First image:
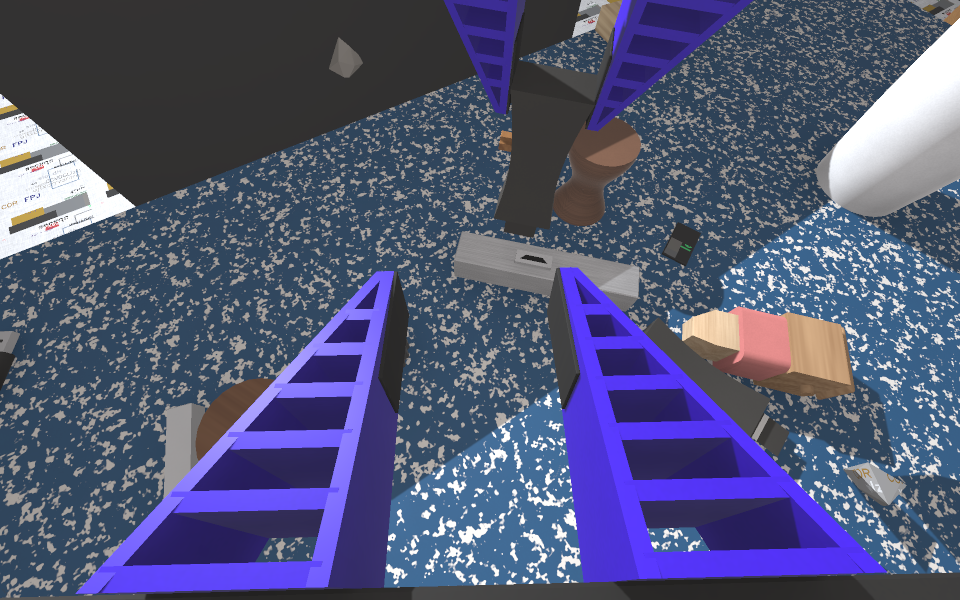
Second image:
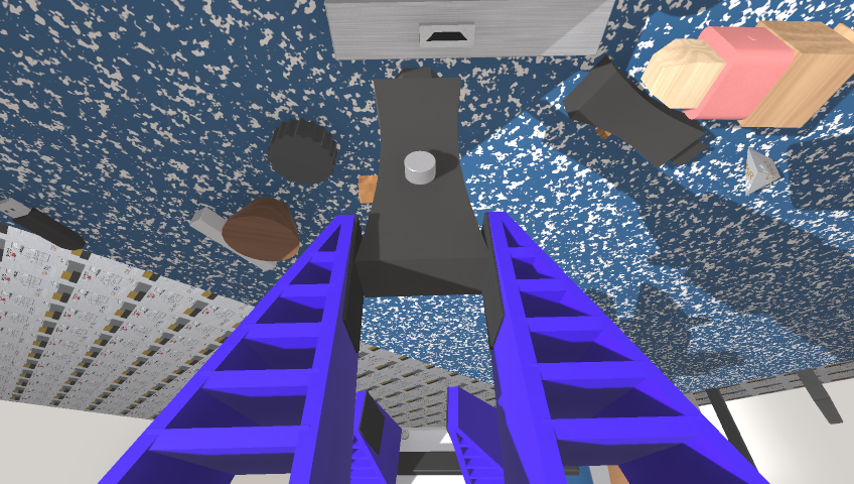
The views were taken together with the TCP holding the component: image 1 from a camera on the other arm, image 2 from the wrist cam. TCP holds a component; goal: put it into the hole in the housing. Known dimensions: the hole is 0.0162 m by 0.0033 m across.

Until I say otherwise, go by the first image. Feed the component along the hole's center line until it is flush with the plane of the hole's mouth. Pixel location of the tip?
[513, 256]
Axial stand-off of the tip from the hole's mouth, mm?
24 mm
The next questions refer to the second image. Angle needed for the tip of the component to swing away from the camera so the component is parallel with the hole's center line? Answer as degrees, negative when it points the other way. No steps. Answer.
0
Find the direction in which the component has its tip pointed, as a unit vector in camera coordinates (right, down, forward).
[-0.03, -0.80, 0.60]
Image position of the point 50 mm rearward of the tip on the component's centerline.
[420, 169]
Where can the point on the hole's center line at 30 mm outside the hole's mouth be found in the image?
[452, 77]
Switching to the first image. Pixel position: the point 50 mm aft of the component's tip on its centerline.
[536, 161]
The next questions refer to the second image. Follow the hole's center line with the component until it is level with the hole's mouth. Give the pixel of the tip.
[416, 40]
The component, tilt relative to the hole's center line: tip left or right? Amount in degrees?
0°
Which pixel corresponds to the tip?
[416, 71]
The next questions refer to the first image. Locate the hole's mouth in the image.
[533, 258]
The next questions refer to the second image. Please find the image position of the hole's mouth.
[447, 36]
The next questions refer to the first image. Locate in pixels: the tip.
[518, 232]
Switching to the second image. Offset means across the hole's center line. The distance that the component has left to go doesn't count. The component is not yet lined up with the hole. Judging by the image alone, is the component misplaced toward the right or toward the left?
Toward the left
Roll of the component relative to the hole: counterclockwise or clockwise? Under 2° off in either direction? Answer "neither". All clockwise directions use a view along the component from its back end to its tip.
neither
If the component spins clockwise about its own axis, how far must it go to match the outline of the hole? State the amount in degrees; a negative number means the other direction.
0
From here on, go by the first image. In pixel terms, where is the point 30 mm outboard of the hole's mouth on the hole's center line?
[544, 227]
